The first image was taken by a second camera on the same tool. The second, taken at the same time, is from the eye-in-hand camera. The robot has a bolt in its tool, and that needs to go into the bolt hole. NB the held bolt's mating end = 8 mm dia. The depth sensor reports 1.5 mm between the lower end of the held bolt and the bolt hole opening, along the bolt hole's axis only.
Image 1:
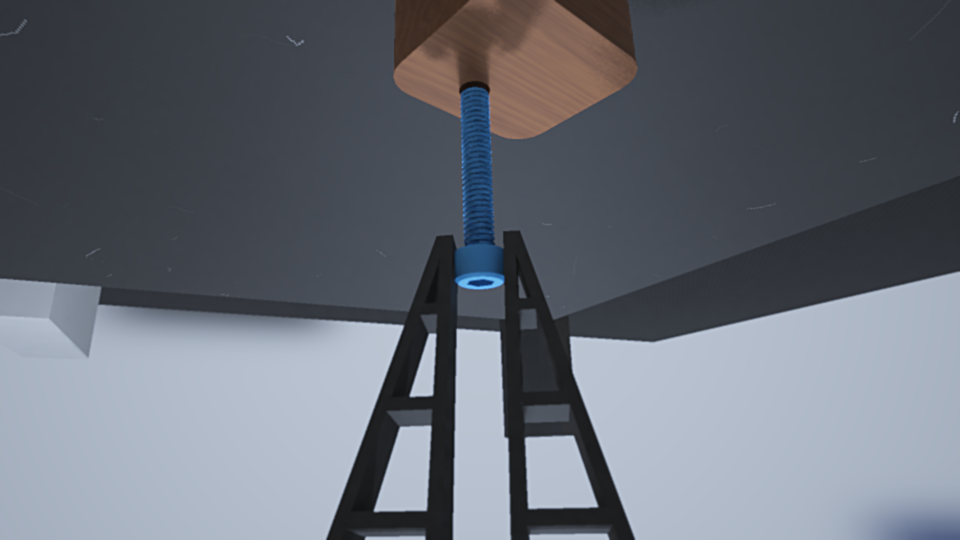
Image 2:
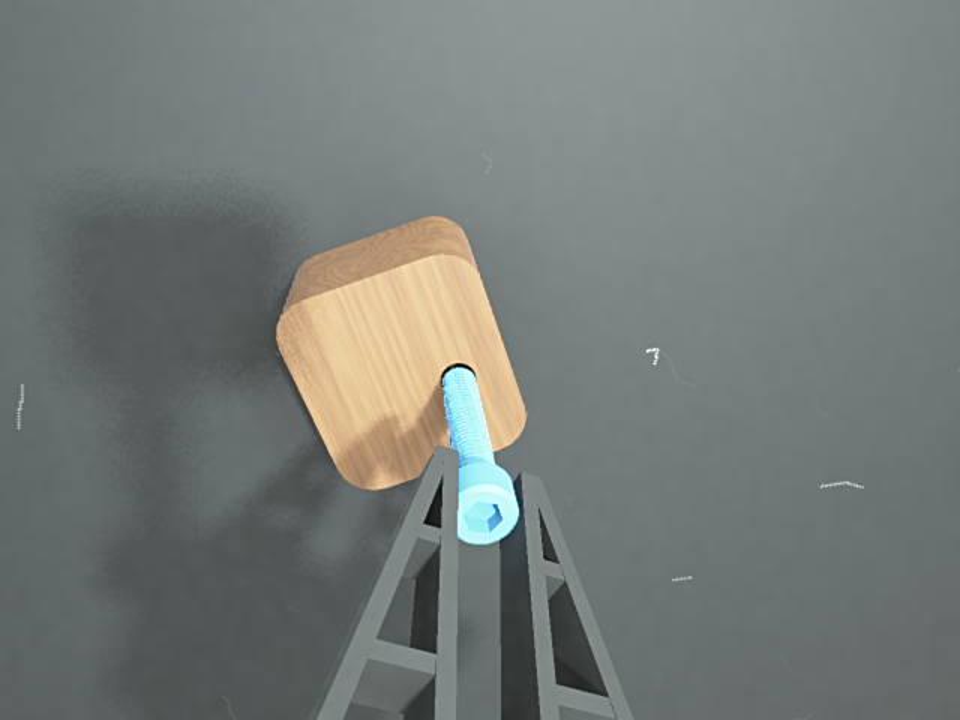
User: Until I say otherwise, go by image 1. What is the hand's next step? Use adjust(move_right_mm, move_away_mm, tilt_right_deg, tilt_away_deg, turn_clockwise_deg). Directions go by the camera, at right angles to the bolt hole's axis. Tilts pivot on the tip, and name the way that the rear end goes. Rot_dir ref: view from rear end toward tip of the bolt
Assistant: adjust(0.0, 0.1, 0, 0, 0)
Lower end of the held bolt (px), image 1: (474, 95)
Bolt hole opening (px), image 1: (474, 90)
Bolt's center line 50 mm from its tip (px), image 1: (480, 271)
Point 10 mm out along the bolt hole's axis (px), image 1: (475, 122)
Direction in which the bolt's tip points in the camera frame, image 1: [-0.03, -0.95, 0.30]
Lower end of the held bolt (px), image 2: (458, 382)
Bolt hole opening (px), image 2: (458, 379)
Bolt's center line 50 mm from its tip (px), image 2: (481, 507)
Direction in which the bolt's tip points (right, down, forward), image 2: [-0.11, -0.41, 0.91]
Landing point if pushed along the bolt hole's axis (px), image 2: (458, 379)
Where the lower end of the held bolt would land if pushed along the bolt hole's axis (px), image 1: (474, 90)
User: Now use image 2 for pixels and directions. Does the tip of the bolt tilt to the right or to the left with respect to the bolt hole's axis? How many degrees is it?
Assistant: 0°
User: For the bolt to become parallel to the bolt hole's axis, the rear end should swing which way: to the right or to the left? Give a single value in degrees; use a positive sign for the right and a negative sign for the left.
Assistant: 0
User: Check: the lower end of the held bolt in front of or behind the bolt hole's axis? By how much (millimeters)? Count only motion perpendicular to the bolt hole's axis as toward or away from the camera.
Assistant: Behind, 0.1 mm
